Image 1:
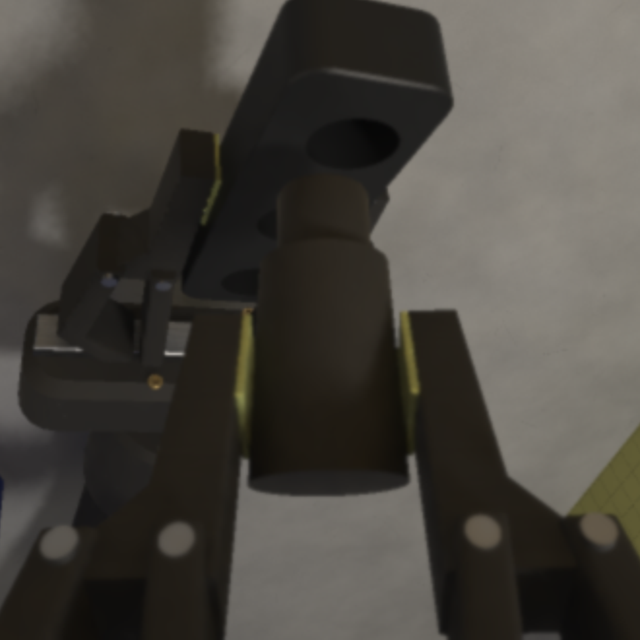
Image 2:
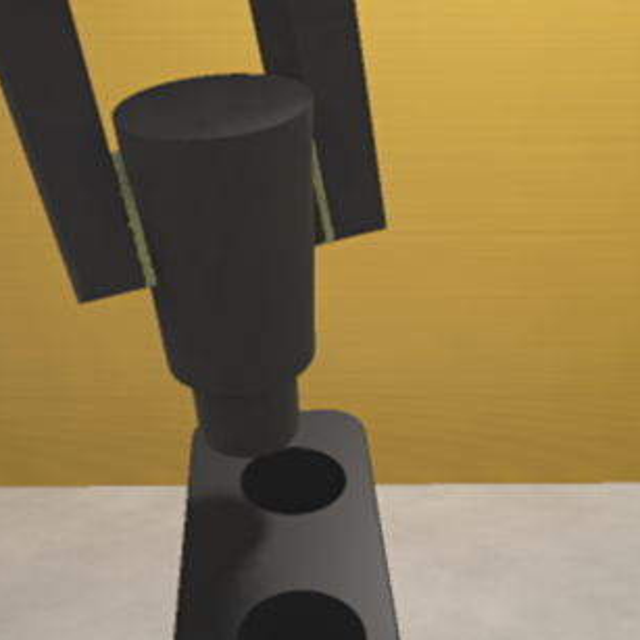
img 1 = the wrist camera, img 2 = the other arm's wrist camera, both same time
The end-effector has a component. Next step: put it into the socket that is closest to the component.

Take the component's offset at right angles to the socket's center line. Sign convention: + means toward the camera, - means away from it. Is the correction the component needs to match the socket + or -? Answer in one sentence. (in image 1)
The correction is -.
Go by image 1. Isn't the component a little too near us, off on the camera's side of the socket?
Yes
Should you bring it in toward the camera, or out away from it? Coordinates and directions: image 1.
Out away from it
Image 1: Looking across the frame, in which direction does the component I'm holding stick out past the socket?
To the left.
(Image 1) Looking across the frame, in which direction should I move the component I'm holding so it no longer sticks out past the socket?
To the right.
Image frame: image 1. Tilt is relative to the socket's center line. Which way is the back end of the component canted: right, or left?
It's canted left.
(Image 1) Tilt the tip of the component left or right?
Left
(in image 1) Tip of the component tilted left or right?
Right
